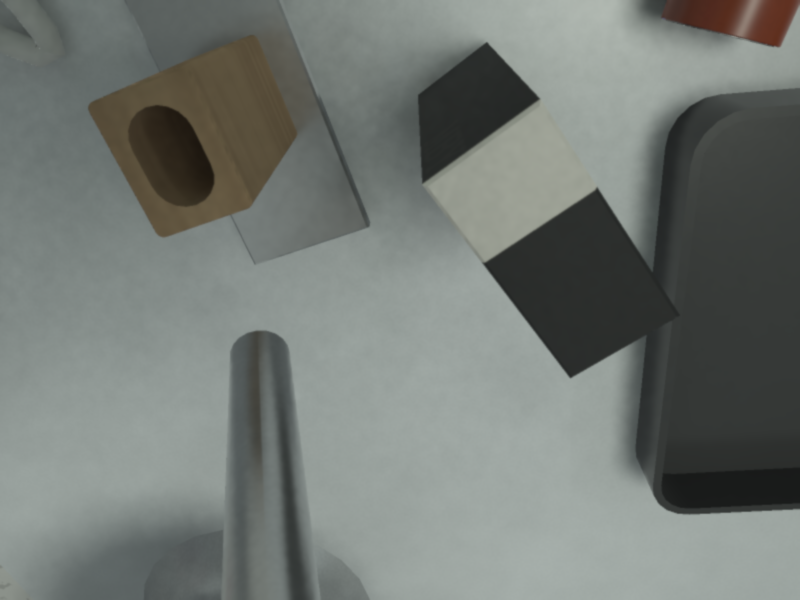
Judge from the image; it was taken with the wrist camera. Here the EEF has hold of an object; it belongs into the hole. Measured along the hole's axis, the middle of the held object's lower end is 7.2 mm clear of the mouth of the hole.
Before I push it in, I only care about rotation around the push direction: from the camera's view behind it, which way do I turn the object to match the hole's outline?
Counterclockwise

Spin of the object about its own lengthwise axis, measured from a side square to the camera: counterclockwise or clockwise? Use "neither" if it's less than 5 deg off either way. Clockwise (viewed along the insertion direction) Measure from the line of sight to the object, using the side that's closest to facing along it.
neither

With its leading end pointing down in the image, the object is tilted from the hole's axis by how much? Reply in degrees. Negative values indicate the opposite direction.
1

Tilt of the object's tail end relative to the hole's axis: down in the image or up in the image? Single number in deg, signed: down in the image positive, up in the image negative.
-1

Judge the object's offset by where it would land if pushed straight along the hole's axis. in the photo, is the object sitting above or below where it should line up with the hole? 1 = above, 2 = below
2

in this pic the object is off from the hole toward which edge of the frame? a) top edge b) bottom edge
b

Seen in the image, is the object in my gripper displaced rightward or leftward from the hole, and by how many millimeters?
Rightward, 13.5 mm

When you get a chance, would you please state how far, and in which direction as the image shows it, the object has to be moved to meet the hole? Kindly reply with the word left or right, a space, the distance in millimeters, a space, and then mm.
left 13.5 mm

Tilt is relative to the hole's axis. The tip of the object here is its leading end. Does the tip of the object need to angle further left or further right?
Further right

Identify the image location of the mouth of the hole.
(171, 157)

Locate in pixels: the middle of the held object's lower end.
(261, 370)

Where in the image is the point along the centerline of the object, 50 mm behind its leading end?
(271, 578)

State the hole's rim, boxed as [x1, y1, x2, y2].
[128, 105, 214, 206]

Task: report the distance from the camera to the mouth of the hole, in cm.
12.5 cm

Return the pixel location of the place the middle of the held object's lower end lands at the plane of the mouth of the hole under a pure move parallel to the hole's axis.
(268, 351)

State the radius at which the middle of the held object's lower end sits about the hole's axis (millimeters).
41.6 mm

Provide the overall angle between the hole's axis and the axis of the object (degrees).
13 deg
